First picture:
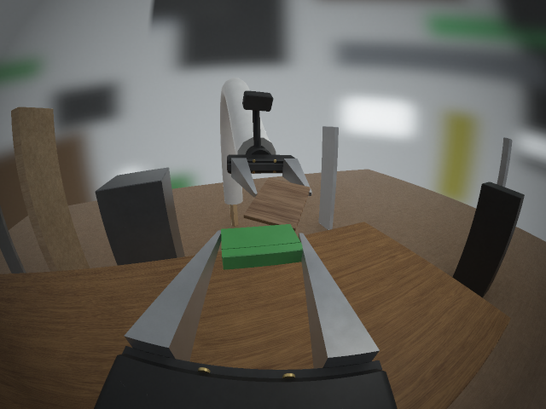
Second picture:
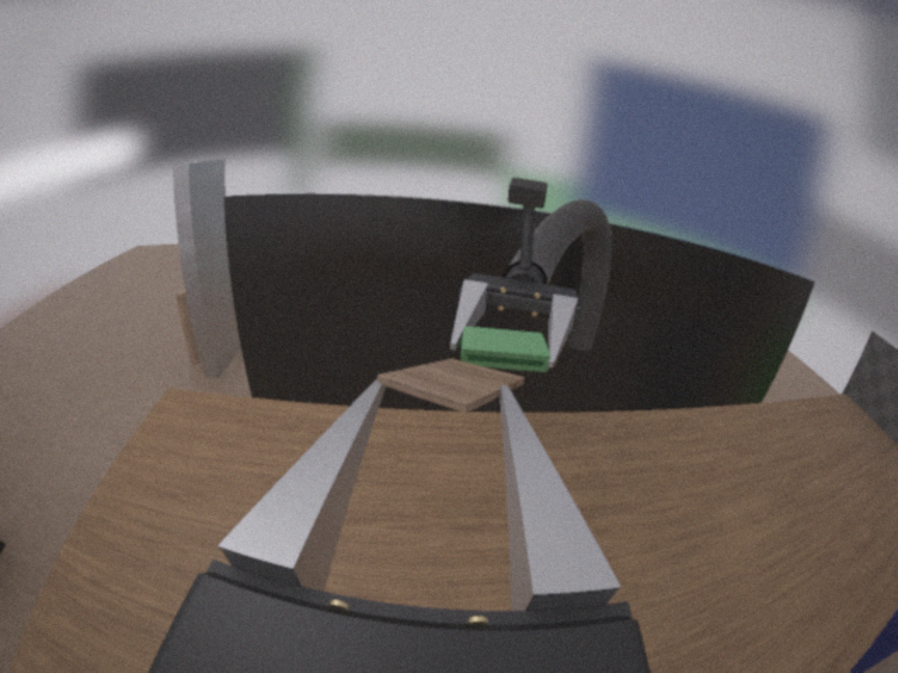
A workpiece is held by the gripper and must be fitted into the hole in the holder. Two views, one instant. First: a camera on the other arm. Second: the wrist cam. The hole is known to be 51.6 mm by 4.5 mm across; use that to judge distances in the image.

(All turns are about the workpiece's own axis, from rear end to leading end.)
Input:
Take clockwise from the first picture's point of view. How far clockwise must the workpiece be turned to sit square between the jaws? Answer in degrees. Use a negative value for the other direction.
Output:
+5
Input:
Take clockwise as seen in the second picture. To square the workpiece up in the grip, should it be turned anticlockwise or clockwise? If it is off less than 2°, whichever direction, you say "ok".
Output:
Anticlockwise
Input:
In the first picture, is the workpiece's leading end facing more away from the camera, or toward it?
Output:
Toward
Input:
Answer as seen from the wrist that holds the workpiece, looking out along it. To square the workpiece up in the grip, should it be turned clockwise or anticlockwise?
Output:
Anticlockwise
